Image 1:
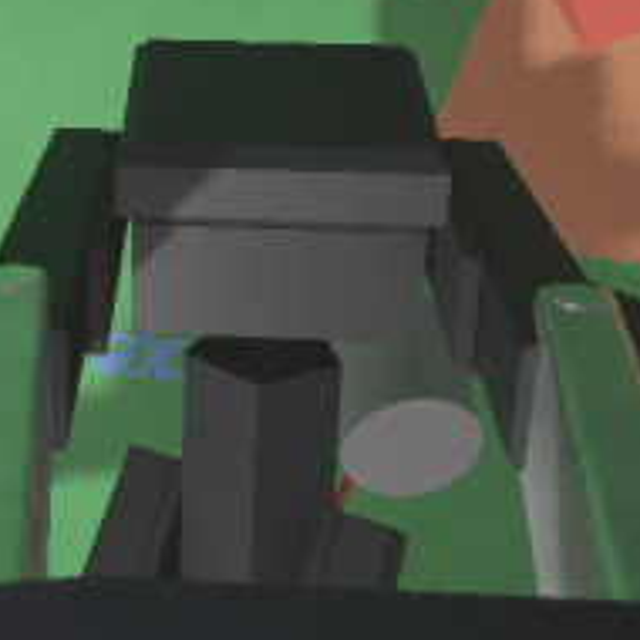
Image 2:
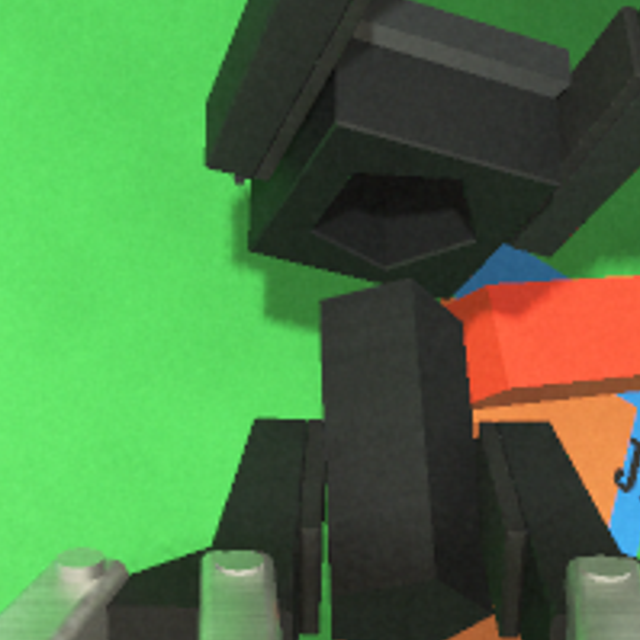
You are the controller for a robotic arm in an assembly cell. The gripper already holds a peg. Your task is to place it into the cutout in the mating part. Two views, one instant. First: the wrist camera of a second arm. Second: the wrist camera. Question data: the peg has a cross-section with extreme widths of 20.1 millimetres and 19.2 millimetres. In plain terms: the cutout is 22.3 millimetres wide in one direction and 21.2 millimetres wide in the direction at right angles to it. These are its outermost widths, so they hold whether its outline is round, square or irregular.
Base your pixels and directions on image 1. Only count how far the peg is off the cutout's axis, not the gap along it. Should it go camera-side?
Yes.

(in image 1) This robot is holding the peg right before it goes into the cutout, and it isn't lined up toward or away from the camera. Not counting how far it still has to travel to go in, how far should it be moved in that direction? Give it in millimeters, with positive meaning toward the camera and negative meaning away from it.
+4.7 mm

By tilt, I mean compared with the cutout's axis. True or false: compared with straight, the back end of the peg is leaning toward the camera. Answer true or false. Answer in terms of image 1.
true
